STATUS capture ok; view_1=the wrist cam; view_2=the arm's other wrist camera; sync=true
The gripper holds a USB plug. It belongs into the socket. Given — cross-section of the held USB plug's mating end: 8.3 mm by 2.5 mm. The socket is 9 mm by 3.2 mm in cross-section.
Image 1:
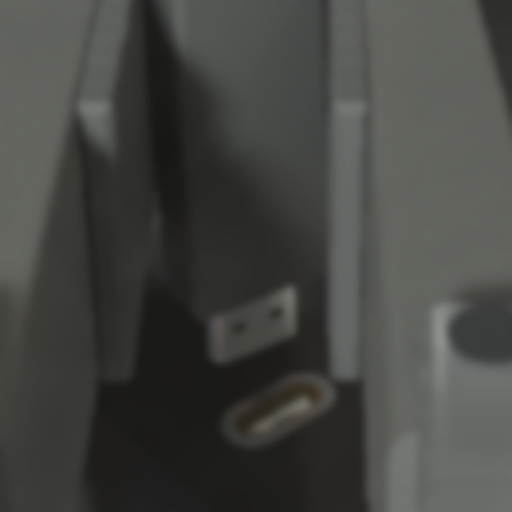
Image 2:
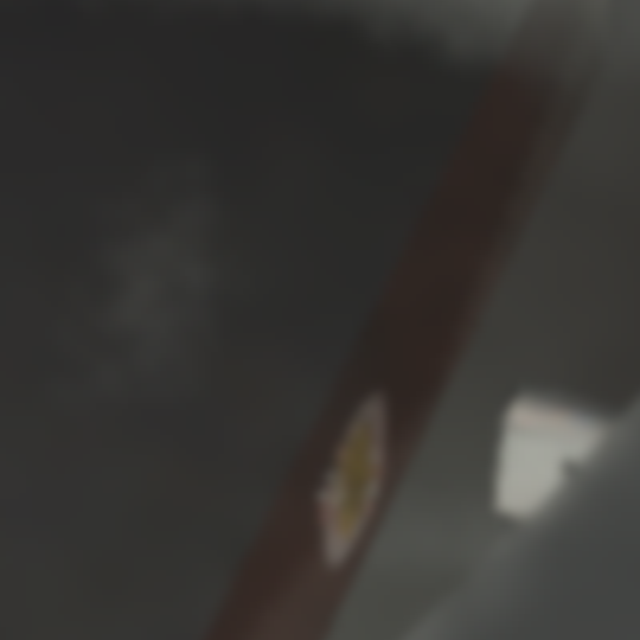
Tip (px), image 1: (252, 342)
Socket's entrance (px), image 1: (278, 409)
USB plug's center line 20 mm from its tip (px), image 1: (241, 149)
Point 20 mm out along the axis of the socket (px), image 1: (276, 223)
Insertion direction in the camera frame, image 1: [0.00, 0.86, 0.51]
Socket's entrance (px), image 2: (354, 480)
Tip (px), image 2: (506, 445)
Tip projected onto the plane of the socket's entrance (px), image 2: (390, 407)
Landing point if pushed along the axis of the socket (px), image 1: (253, 388)
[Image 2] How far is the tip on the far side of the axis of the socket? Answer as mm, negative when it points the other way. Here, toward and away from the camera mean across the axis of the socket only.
1.2
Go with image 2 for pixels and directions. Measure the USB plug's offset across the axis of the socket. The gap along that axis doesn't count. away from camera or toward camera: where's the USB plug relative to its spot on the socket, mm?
away from camera, 1.2 mm
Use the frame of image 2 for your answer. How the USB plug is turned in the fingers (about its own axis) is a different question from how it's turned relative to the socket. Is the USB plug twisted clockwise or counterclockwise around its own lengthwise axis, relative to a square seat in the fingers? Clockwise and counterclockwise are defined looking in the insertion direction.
Counterclockwise
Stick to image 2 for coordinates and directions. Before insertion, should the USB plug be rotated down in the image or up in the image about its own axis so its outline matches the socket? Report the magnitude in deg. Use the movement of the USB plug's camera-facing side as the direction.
Down, 9°
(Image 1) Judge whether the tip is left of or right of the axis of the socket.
Left
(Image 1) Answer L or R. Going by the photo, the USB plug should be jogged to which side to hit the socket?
R
